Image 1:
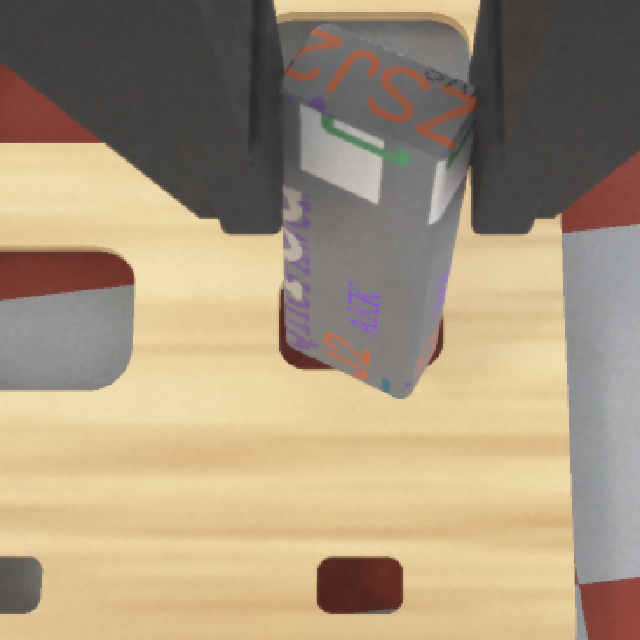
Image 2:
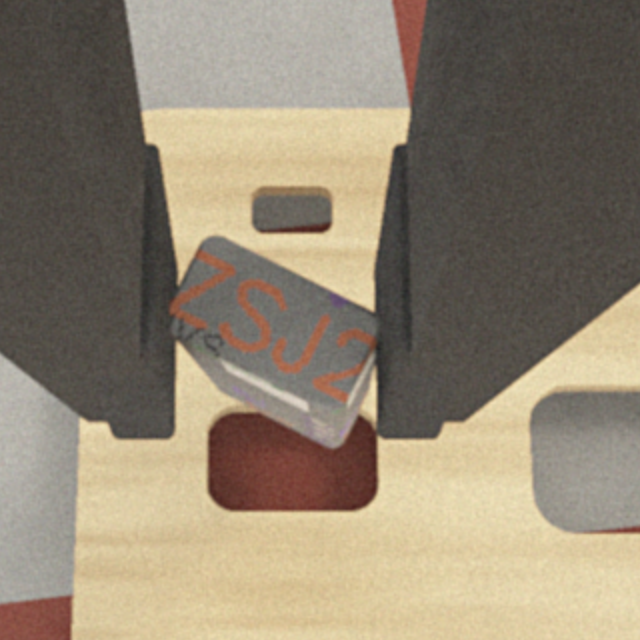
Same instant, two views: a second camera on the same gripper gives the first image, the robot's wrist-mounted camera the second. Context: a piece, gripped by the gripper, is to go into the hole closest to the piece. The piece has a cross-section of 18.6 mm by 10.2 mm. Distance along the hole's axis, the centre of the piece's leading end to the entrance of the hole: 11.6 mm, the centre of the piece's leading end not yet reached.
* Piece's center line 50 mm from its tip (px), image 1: [377, 122]

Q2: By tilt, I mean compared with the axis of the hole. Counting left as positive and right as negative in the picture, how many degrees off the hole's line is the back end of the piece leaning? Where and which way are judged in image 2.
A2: 2°

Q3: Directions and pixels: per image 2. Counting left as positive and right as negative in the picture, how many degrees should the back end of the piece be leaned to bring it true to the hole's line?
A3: -2°
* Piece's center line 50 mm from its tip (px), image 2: [275, 330]

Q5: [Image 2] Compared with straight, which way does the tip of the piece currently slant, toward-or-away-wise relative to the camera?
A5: Away from the camera

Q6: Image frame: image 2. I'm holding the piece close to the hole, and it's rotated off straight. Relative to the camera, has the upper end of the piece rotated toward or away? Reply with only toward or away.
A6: toward
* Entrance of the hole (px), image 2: [292, 458]
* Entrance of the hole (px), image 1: [360, 317]
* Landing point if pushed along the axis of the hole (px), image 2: [291, 413]

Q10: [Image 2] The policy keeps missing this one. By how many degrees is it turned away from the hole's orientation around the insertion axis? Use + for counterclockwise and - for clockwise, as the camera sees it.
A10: -27°

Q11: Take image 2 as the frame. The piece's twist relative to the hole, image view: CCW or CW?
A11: CW
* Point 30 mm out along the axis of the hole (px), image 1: [357, 257]
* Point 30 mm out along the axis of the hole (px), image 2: [295, 384]
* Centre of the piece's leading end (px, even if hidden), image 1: [360, 343]
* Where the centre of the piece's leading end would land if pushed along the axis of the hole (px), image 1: [361, 361]

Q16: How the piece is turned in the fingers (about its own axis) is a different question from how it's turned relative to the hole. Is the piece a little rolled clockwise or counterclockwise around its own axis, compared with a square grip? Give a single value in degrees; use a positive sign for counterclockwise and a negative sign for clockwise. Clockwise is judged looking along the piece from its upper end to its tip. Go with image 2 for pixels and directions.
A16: -27
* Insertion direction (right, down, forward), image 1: [0.00, 0.27, 0.96]
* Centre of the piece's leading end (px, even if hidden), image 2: [292, 385]

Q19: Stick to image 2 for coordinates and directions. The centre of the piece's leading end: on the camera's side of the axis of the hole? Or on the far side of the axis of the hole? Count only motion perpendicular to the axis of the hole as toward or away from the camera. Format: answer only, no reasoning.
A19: Far side

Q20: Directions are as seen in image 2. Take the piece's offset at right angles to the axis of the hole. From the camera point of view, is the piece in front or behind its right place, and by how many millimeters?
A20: Behind, 6.5 mm

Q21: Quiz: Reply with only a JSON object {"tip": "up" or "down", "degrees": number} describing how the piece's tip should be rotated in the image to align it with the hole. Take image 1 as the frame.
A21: {"tip": "up", "degrees": 14}

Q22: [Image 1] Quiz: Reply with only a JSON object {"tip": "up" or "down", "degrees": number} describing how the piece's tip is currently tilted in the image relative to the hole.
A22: {"tip": "down", "degrees": 14}

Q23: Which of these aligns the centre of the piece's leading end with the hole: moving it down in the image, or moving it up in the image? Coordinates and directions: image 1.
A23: Up
